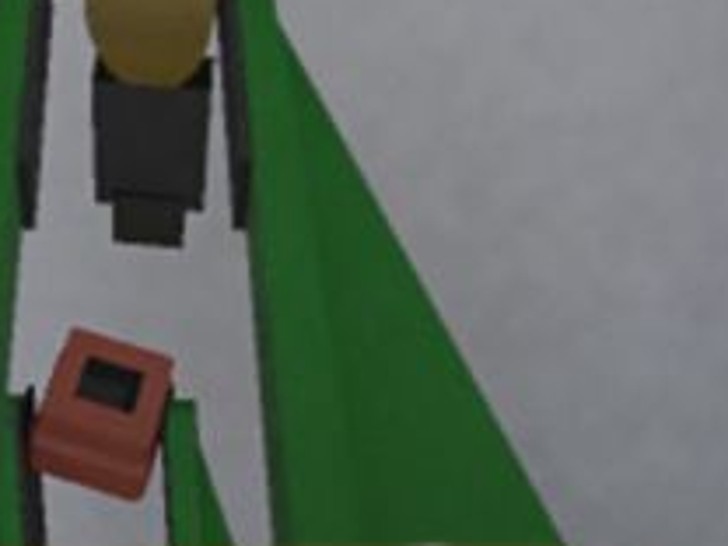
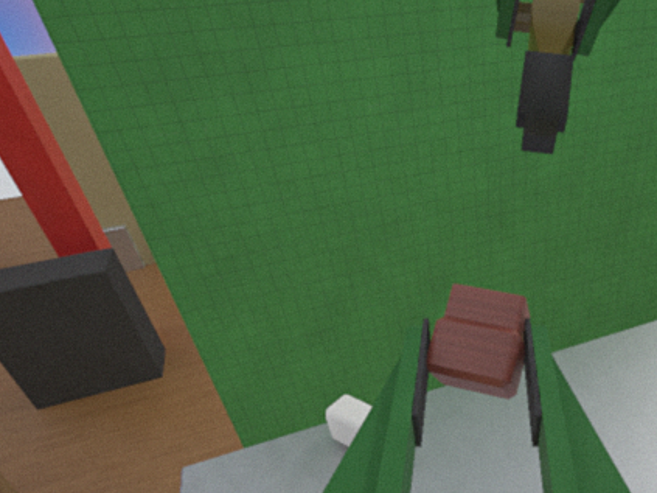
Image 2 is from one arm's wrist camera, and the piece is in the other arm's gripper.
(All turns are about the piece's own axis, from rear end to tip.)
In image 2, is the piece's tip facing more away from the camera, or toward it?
Toward
